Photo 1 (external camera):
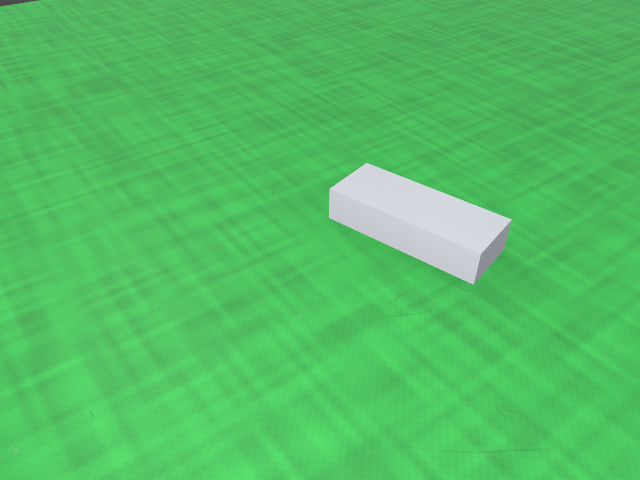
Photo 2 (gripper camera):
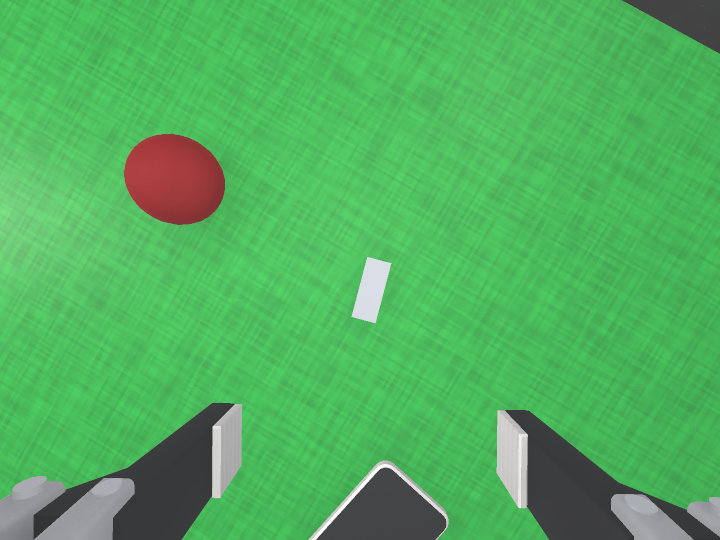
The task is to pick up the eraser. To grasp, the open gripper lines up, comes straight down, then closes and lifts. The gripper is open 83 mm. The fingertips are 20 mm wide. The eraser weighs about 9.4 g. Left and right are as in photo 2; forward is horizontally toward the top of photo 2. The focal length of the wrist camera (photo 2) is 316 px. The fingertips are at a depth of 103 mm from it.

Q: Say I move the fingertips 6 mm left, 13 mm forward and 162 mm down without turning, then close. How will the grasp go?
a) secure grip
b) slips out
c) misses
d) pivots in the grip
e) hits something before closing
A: a

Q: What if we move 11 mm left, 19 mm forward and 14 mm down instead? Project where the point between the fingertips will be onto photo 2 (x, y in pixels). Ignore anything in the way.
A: (338, 366)

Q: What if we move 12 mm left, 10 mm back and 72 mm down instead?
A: (346, 385)

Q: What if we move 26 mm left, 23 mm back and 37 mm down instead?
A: (308, 444)

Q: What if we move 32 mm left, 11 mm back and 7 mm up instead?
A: (264, 483)

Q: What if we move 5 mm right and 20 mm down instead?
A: (380, 411)

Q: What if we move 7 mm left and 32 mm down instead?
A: (352, 397)

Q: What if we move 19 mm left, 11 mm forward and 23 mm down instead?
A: (320, 378)
